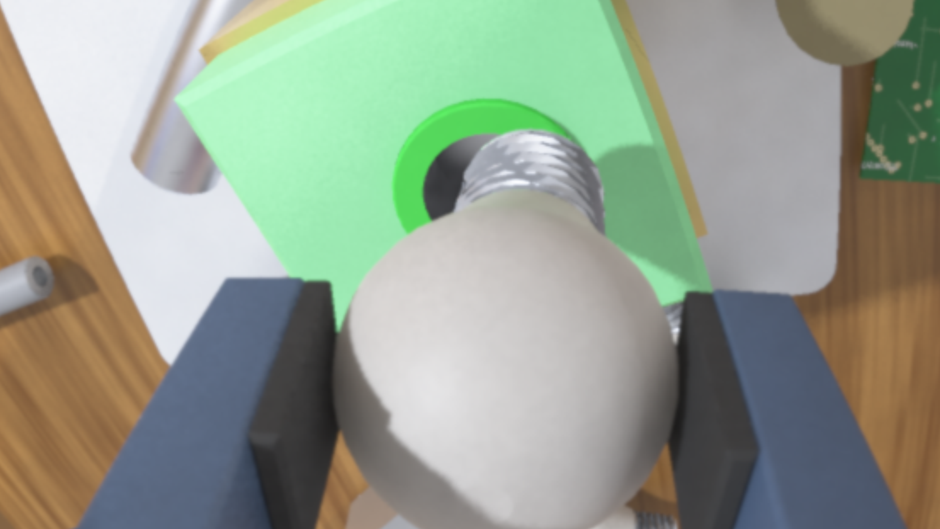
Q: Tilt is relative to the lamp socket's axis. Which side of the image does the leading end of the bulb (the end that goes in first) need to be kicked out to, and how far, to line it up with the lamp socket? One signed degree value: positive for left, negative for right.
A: 5°
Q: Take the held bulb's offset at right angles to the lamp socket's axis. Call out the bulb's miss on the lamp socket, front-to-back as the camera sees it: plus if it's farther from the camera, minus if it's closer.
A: -6.9 mm
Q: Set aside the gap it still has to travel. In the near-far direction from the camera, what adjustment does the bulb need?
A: Move it farther from the camera.
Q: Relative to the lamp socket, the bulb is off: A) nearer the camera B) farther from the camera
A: A
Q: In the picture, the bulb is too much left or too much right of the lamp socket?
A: Too much right
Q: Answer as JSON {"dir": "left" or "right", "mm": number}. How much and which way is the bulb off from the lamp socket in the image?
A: {"dir": "right", "mm": 5.6}
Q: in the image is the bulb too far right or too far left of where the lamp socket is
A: too far right
